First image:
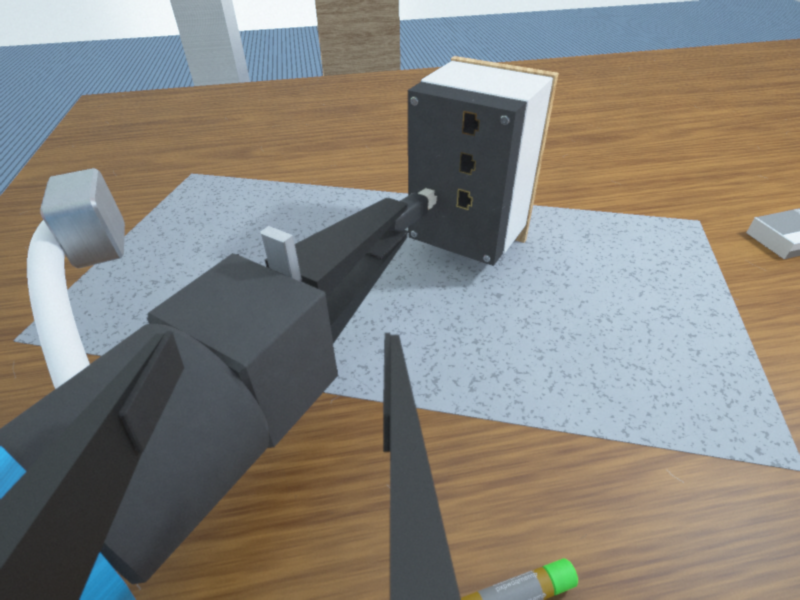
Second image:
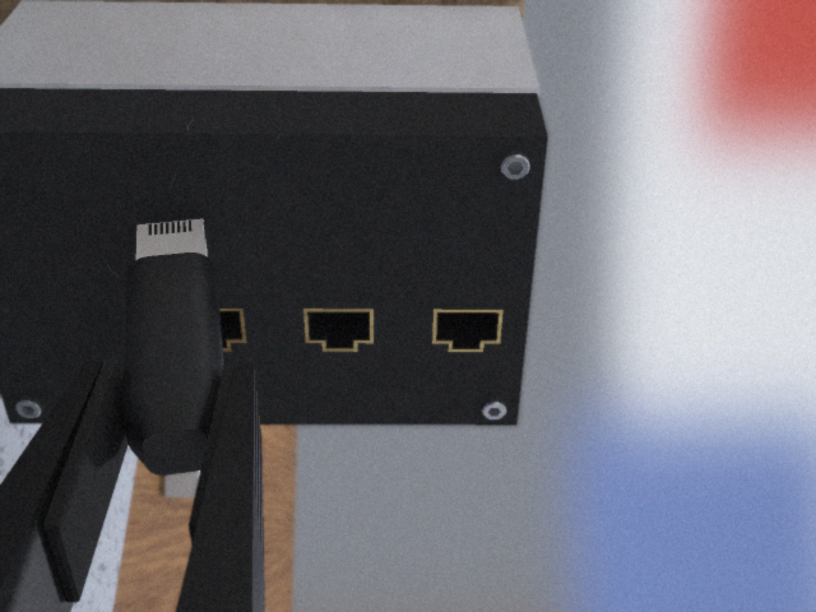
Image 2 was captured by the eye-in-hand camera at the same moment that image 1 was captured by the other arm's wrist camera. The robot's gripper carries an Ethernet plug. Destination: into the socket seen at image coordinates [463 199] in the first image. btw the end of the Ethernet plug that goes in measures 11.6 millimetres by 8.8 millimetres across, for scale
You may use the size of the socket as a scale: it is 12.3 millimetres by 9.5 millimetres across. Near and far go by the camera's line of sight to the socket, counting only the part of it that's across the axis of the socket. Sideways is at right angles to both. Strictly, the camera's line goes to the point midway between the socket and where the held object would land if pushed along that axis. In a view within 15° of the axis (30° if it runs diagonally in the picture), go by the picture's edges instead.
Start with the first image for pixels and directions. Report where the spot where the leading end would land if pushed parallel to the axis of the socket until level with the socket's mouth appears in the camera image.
(431, 195)

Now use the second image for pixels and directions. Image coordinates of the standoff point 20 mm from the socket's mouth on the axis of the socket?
(193, 393)

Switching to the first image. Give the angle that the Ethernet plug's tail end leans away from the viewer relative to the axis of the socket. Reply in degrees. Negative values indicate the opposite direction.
-10

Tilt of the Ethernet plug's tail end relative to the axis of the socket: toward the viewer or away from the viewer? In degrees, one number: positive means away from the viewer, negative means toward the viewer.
-10

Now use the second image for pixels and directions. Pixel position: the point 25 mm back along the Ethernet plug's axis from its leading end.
(174, 322)

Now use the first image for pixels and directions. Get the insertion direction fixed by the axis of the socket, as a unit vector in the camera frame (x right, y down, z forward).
[0.52, -0.58, 0.62]

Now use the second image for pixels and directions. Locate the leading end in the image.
(172, 236)

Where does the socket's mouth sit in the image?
(210, 325)

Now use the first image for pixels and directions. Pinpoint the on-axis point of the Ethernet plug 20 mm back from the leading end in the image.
(415, 206)

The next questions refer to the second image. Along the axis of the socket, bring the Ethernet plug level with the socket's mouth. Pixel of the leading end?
(175, 225)

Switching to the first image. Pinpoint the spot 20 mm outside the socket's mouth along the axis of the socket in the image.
(449, 213)

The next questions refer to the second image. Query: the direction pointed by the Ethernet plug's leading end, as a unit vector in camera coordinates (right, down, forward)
[-0.20, -0.61, 0.77]

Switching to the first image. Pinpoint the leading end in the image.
(429, 197)

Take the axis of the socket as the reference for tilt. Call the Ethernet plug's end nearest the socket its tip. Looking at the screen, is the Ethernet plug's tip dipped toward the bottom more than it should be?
Yes

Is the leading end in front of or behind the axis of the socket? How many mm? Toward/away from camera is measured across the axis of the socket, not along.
16.9 mm behind

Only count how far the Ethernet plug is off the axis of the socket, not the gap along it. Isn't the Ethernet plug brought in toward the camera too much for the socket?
No

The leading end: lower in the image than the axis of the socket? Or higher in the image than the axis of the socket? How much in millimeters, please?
16.8 mm higher

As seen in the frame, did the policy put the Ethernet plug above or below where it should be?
Above
